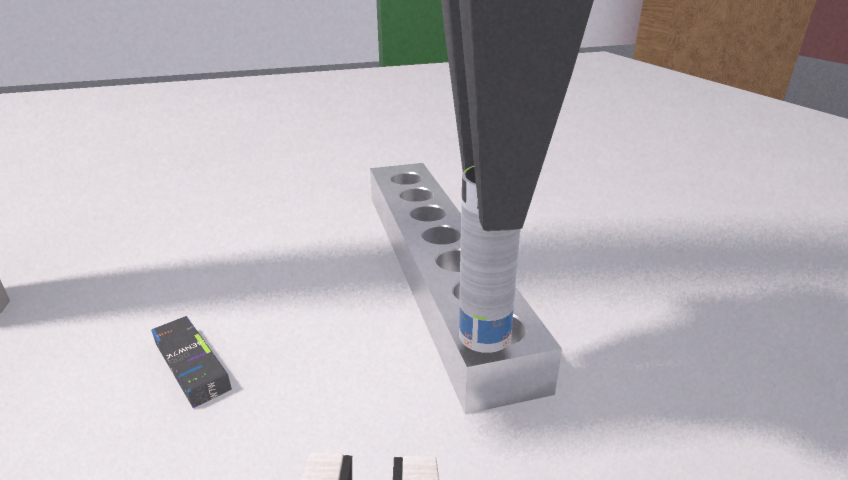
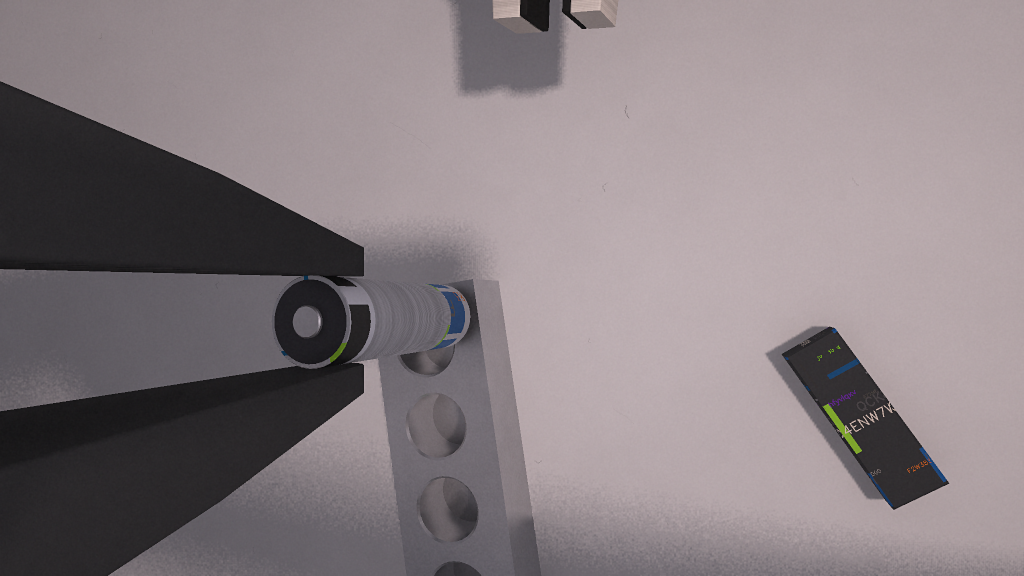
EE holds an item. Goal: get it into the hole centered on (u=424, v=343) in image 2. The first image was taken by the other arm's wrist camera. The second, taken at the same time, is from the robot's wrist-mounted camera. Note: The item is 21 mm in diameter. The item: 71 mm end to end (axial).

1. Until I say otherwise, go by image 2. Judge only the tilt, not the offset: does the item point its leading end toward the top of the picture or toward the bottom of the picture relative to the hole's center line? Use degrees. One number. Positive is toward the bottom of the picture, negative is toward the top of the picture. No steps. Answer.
0.9

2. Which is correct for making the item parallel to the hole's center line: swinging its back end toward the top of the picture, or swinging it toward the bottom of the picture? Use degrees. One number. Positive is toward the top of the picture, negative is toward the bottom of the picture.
-0.9

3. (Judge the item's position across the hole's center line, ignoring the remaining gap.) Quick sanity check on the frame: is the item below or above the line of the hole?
Above

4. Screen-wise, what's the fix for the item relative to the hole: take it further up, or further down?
Take it further down on the screen.

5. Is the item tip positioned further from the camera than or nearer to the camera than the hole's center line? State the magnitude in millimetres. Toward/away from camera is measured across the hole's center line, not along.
Nearer, 10 mm

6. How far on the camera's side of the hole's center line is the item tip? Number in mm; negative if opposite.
10
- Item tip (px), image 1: (484, 335)
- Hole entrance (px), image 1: (499, 327)
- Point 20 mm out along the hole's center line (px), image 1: (502, 288)
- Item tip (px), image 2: (441, 316)
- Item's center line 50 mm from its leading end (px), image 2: (359, 319)
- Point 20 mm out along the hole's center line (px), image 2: (395, 348)
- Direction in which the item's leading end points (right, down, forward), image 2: [0.31, 0.03, 0.95]
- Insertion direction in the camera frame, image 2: [0.32, 0.01, 0.95]
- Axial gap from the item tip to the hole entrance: 4 mm
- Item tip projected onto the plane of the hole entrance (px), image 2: (447, 315)
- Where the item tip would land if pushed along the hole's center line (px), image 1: (484, 343)

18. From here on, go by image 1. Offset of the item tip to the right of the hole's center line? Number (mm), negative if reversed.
-6
